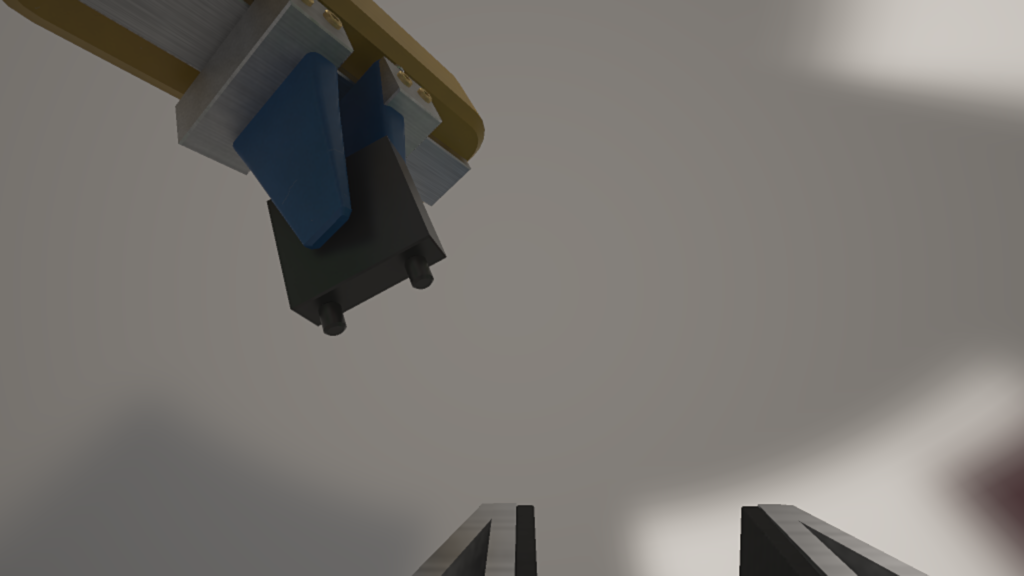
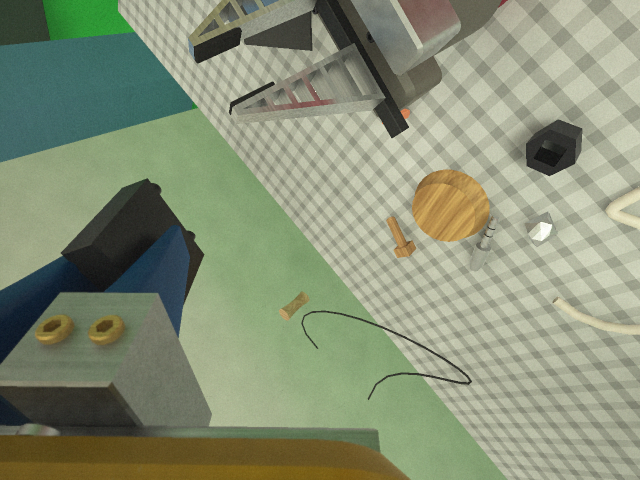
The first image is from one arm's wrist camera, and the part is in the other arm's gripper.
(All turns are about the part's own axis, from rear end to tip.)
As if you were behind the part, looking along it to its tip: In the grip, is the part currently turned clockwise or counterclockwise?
Counterclockwise
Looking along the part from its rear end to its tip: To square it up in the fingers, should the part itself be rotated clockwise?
Yes
